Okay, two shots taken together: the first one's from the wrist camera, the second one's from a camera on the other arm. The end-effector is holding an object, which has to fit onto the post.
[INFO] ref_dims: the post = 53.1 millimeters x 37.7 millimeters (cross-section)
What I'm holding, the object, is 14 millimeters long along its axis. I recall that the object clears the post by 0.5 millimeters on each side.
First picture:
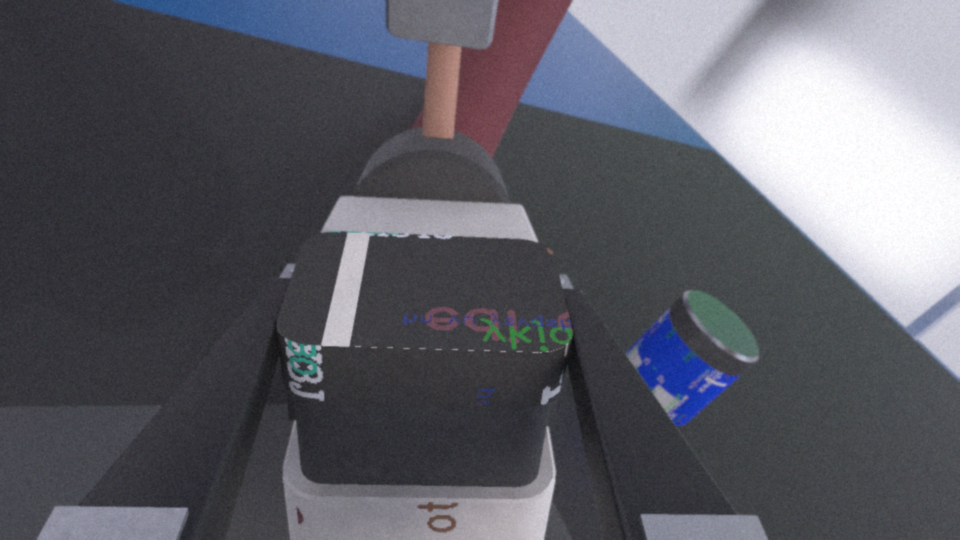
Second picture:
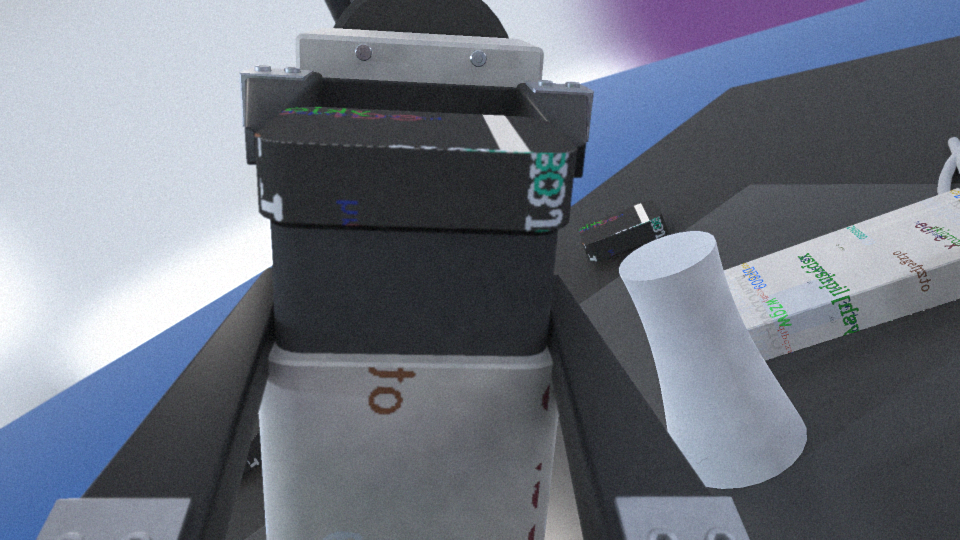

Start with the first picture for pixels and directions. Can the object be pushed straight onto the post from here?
Yes. It's lined up and straight, so push it straight on.
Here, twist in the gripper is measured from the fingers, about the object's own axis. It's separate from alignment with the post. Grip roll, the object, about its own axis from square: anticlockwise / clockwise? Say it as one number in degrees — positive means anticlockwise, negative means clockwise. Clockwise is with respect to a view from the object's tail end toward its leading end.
0
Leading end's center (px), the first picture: x=426, y=337
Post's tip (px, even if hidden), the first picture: x=426, y=342
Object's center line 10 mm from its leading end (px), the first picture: x=428, y=300
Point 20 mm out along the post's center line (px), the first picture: x=429, y=266
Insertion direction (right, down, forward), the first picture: [-0.07, 0.84, 0.54]
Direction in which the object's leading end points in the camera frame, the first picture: [-0.07, 0.84, 0.54]
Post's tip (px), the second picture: x=417, y=203
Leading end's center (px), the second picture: x=417, y=197
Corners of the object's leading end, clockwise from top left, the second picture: x=292, y=168, x=540, y=178, x=576, y=233, x=250, y=222
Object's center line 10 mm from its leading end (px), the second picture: x=418, y=147
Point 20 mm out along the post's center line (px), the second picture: x=420, y=103
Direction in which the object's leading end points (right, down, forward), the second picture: [-0.06, 0.94, 0.35]
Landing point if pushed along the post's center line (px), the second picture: x=417, y=203
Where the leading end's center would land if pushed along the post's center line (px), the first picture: x=426, y=342
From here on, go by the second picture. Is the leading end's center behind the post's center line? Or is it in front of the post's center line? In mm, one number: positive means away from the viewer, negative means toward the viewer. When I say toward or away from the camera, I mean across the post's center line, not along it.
0
